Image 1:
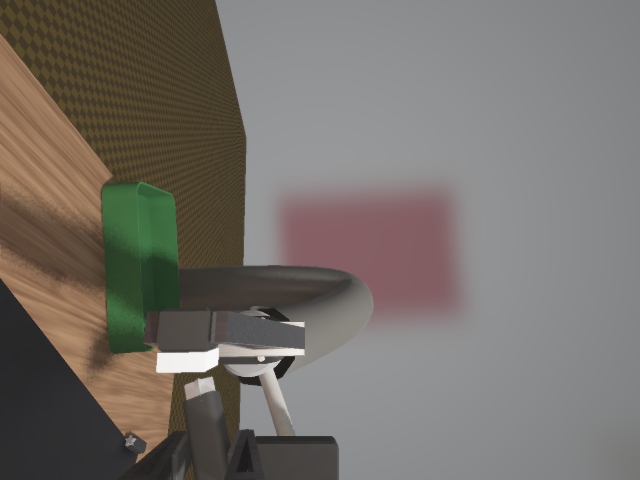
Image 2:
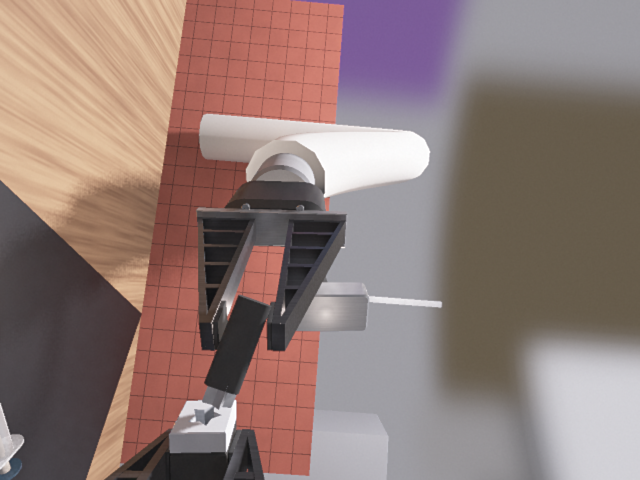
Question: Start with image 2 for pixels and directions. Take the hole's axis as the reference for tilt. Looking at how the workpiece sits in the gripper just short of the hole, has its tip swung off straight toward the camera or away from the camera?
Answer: Its tip has swung 12° toward the camera.
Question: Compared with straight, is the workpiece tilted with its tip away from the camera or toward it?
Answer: It's tilted with its tip toward the camera.
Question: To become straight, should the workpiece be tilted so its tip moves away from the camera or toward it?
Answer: It should be tilted so its tip moves away from the camera.
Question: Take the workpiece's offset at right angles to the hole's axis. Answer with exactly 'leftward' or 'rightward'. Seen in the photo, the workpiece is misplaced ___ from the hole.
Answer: rightward
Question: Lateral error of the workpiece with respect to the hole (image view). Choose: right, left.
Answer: Right
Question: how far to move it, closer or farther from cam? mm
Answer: farther, 1.8 mm
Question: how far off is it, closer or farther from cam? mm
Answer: closer, 1.8 mm
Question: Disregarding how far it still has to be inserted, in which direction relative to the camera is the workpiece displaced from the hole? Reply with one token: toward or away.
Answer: toward
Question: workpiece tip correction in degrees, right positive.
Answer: 23
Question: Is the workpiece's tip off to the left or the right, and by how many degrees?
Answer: The left, 23°
